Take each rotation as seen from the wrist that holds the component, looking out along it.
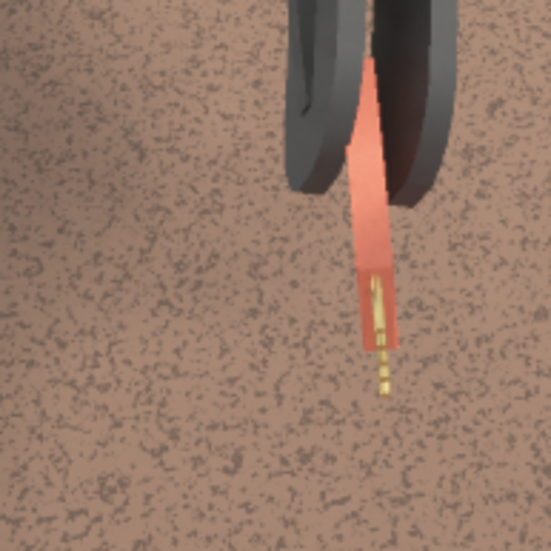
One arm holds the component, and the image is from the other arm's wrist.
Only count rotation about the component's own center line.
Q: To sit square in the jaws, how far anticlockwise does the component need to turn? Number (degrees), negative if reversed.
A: 19.3
